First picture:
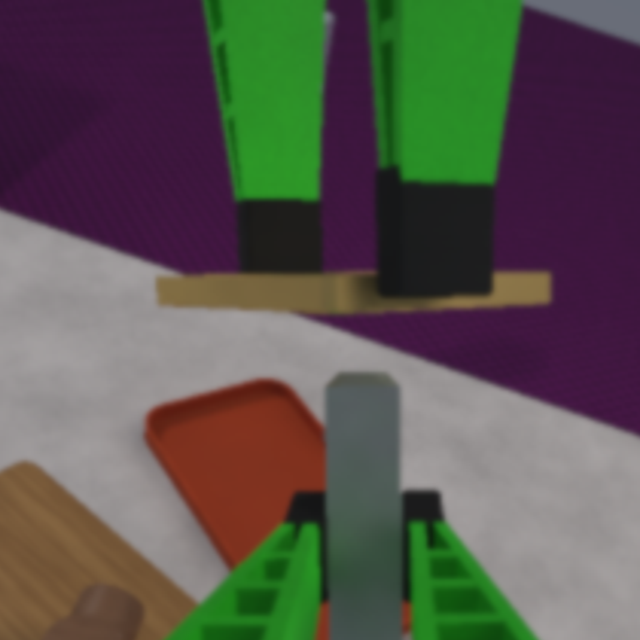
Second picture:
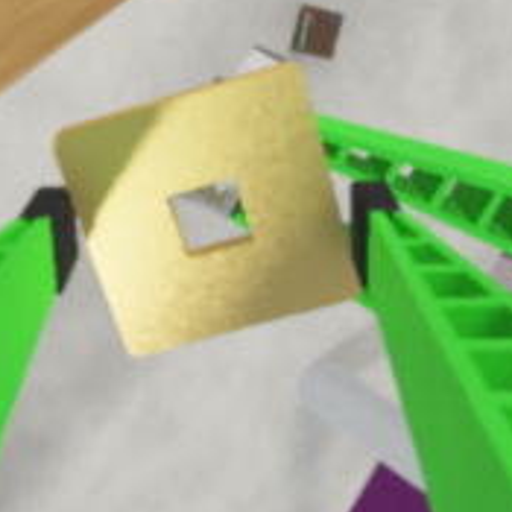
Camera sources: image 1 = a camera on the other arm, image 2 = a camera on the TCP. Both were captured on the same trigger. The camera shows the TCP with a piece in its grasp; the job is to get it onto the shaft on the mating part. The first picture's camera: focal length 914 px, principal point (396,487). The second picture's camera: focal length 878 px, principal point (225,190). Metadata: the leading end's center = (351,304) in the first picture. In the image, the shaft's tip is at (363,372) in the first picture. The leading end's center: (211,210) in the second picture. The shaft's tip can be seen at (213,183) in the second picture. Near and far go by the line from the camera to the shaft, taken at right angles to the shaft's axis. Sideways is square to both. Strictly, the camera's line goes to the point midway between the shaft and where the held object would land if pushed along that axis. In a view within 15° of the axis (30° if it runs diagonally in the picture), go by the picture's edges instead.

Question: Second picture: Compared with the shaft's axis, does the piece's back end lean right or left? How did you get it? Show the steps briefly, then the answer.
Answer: Leading end at (211,210)
10 mm back along its center line: (209,231)
If it were straight, that would be at (202,228)
The difference has a component of 7.1 px right
At about 6.3 px/mm, that's 7.1 / 6.3 = 1.1 mm
Its back end leans asin(1.1 / 10) = 6° that way, so its leading end points left
Final answer: right

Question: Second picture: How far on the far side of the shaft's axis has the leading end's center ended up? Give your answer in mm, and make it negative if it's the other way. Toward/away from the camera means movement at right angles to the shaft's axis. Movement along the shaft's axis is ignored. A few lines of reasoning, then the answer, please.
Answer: The second picture: leading end at (211,210), shaft at (213,183)
The first picture: leading end at (351,304), shaft at (363,372)
Let g be the gap along the axis, d the offset away from the second picture's camera, and s the offset to the right in the second picture
s ≈ 1.6 mm
In the second picture it looks 4.3 mm out along the axis: 0.29 g + 0.96 d - 0.02 s = 4.3
In the first picture it looks 9.8 mm out along the axis: 1.0 g = 9.8
Solving: g = 9.8 mm, d = 1.6 mm
Final answer: 1.6

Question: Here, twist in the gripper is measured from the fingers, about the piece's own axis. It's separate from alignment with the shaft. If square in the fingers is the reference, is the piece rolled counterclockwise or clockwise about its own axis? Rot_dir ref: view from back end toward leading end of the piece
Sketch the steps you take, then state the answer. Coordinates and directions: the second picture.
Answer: Across its leading end, its midline runs from (94,242) to (330,176)
Square in the fingers, that would run from (88,212) to (334,207)
So it's rolled about 15° counterclockwise
Final answer: counterclockwise

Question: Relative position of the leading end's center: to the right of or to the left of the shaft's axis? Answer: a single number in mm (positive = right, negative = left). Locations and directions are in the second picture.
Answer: 1.6
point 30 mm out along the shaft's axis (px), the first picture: (360,163)
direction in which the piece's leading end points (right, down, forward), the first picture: [0.01, 0.97, 0.23]
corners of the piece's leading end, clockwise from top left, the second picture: (52,129), (297,57), (360,286), (133,346)
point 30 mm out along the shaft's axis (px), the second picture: (187,237)
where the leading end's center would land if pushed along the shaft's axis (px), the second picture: (218,194)
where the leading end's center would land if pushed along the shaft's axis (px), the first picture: (353,372)
